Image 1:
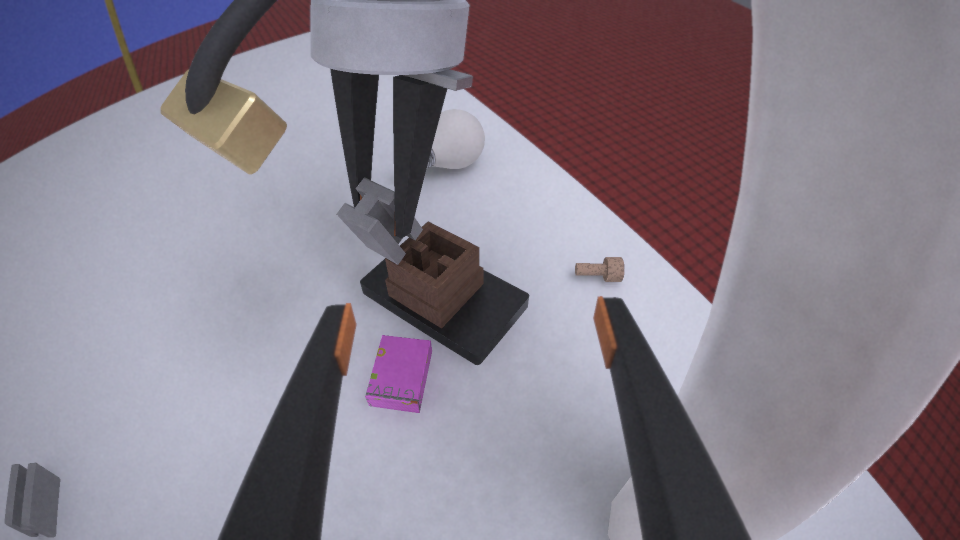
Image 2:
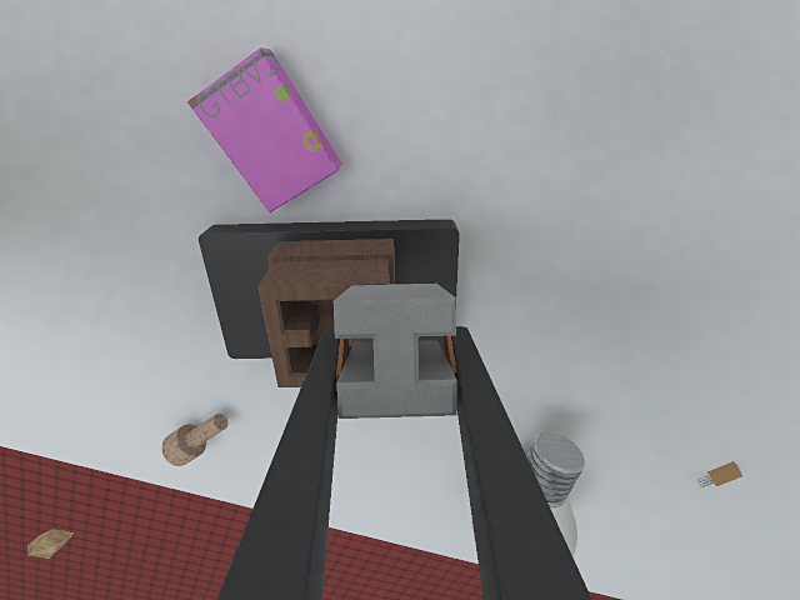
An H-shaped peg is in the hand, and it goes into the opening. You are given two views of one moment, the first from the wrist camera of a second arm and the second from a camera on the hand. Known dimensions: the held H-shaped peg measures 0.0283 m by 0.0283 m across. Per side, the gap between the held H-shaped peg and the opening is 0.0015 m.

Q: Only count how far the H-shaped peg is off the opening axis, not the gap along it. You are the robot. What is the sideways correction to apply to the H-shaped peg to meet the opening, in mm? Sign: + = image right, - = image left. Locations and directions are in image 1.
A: +22.8 mm
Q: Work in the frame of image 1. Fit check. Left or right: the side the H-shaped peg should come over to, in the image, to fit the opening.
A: Right
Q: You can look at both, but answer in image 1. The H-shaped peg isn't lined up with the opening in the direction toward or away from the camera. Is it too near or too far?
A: Too far
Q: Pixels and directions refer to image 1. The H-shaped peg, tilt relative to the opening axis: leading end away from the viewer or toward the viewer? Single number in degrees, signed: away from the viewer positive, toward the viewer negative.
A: 15
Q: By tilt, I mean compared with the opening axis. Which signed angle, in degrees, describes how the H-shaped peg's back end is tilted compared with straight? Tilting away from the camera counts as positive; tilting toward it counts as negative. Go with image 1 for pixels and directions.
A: -15°
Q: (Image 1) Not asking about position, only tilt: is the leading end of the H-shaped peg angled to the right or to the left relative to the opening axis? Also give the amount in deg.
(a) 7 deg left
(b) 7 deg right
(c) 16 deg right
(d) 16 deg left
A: c
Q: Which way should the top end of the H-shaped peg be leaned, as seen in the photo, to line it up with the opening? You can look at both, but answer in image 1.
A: Right
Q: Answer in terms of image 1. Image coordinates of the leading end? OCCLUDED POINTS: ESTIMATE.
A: (395, 239)
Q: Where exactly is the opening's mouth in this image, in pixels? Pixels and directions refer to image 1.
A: (432, 252)
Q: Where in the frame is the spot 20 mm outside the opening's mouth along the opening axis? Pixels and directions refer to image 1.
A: (430, 229)
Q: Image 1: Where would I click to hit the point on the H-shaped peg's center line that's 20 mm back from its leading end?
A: (383, 224)
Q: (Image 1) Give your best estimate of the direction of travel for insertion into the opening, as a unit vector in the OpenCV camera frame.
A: [0.00, 0.67, 0.74]
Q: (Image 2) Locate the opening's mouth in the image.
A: (328, 339)
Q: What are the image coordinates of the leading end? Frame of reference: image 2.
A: (395, 325)
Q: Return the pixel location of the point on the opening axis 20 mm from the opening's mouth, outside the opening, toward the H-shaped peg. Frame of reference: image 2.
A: (320, 374)
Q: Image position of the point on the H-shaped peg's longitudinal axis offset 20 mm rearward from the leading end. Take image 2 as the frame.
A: (395, 337)
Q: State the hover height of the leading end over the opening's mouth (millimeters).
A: 5.2
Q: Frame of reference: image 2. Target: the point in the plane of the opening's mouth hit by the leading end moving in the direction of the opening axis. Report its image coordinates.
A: (395, 317)
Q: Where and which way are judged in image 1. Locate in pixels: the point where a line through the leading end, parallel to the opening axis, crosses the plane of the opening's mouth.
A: (396, 244)
